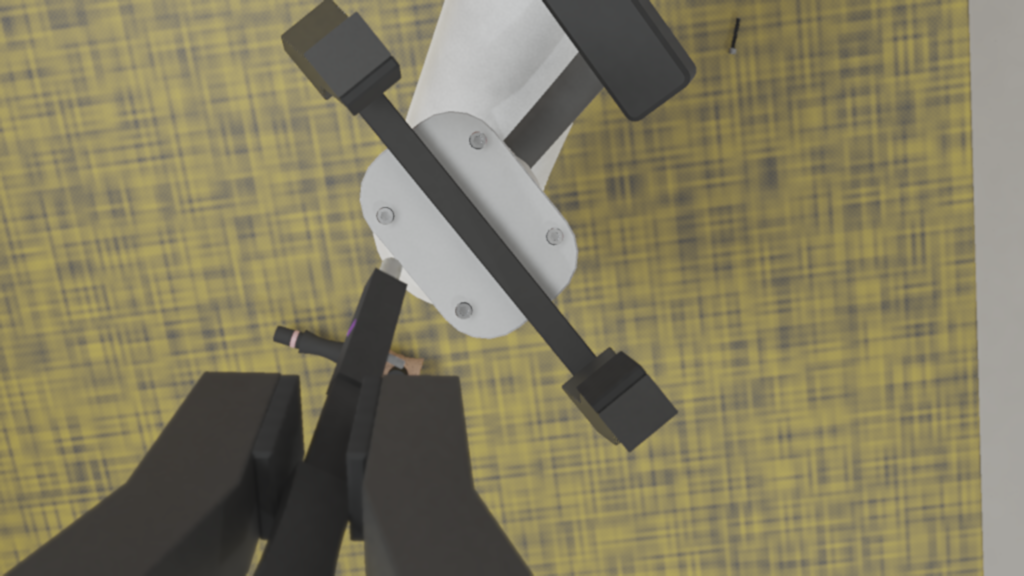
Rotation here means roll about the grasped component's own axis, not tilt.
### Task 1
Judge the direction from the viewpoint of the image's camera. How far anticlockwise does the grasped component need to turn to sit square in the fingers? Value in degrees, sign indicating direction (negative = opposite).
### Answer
28.2

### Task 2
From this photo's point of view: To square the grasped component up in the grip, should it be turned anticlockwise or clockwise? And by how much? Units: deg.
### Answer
28.2° anticlockwise

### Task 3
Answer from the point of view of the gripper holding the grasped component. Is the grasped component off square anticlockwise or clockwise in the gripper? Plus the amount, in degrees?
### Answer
28.2° clockwise
